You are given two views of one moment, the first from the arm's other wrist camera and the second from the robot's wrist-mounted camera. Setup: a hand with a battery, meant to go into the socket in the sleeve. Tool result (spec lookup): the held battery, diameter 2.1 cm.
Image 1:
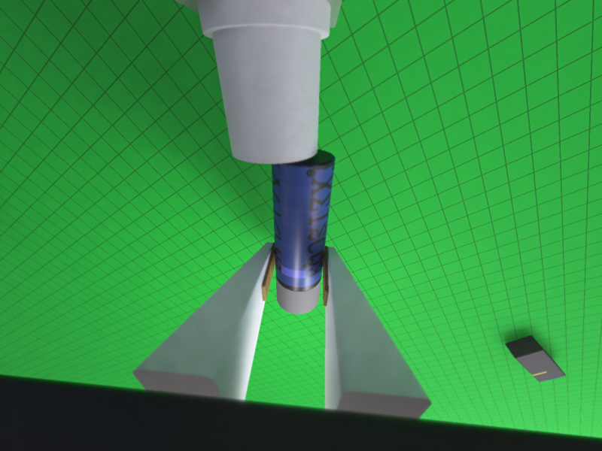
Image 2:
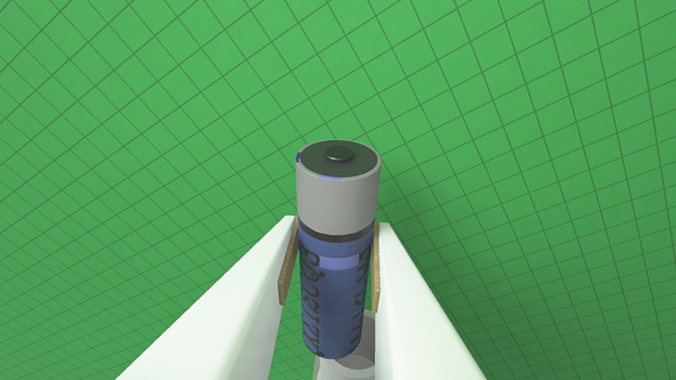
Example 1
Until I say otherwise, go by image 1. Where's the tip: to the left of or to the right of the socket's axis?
Right
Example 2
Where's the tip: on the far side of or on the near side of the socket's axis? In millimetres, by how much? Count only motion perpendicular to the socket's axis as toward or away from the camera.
0 mm
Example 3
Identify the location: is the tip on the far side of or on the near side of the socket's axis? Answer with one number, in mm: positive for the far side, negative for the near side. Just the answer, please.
0
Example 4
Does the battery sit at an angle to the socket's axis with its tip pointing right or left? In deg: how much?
Right, 2.2°
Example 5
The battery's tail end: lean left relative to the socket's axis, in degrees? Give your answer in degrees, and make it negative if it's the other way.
2.2
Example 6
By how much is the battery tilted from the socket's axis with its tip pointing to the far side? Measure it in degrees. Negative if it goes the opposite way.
-0.4
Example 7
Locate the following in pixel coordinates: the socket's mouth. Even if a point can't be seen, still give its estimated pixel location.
(275, 150)
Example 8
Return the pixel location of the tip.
(303, 155)
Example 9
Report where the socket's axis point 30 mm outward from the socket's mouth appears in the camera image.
(280, 228)
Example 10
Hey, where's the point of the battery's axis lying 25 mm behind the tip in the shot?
(300, 219)
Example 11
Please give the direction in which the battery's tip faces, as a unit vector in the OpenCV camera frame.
[0.03, -0.83, -0.55]
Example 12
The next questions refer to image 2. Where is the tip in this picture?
(331, 331)
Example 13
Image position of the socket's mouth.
(356, 339)
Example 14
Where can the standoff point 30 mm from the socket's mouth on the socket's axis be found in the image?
(359, 281)
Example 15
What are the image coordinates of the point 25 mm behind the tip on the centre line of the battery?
(333, 283)
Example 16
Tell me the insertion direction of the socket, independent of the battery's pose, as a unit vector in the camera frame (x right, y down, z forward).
[0.01, 0.84, 0.55]
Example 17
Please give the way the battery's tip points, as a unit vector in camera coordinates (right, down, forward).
[-0.03, 0.83, 0.55]
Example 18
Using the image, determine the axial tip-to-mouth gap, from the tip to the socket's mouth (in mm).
2 mm
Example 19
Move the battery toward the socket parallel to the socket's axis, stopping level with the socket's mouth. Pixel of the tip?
(331, 334)
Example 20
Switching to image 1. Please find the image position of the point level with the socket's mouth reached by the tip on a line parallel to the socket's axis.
(303, 149)
